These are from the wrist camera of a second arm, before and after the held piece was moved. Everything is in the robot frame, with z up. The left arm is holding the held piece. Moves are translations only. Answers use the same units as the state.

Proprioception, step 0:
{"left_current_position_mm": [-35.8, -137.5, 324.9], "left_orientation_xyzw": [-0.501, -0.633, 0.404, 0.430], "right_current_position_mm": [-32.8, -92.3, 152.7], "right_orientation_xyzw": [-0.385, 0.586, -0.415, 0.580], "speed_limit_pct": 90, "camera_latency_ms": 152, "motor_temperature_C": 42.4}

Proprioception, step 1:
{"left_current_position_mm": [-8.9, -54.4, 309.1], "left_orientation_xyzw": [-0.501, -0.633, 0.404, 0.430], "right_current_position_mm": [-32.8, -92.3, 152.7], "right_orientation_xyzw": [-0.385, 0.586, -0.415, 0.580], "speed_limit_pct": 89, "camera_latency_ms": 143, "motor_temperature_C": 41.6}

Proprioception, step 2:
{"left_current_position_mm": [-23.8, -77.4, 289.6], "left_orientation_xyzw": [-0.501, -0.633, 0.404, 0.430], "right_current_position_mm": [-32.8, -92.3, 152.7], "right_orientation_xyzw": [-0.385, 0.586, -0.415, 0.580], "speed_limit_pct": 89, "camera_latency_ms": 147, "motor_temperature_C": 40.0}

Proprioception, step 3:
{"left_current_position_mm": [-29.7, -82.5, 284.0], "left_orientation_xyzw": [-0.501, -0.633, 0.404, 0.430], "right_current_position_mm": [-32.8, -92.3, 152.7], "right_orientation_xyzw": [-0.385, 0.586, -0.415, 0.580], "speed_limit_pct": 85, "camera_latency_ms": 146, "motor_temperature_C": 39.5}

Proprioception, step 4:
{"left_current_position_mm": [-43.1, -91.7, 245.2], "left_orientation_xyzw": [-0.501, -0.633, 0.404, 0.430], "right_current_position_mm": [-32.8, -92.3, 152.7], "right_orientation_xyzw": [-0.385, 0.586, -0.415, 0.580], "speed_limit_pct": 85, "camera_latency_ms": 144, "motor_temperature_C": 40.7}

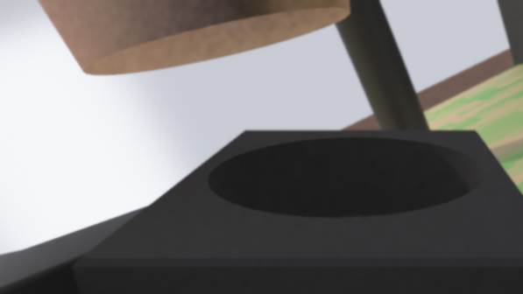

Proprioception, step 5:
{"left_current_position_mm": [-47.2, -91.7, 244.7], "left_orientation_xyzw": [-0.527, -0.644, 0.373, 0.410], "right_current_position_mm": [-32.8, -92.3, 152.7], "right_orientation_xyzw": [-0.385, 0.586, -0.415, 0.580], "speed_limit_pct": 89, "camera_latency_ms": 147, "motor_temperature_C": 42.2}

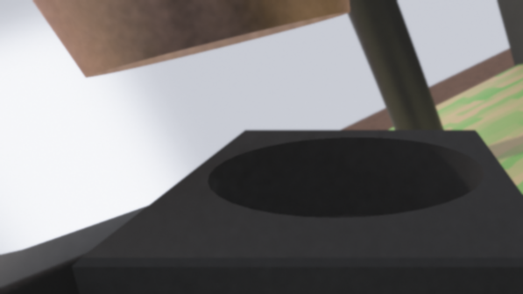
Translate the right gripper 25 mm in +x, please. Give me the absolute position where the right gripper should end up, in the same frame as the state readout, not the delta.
[-7.8, -92.3, 152.7]
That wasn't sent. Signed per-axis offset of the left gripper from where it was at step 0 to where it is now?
[-11.4, 45.8, -80.2]
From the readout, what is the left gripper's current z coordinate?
244.7
